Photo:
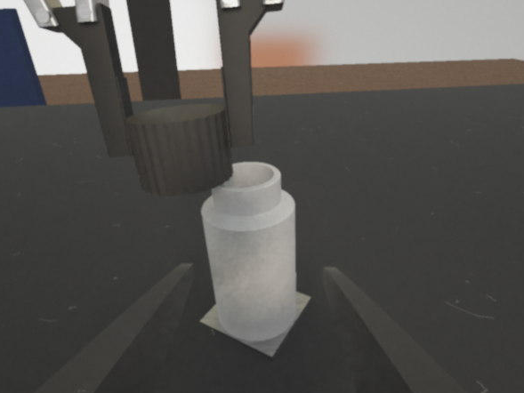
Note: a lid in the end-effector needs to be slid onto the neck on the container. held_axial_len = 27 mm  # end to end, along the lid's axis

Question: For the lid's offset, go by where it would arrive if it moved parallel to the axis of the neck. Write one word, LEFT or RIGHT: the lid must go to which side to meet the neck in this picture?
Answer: RIGHT

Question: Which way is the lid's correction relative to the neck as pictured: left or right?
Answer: Right

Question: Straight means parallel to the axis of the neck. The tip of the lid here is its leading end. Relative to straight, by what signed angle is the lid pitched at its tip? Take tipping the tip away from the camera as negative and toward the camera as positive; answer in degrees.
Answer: +3.5°

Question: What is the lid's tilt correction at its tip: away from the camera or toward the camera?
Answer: The tip needs 3.5° away from the camera.

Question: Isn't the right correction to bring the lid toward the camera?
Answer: No
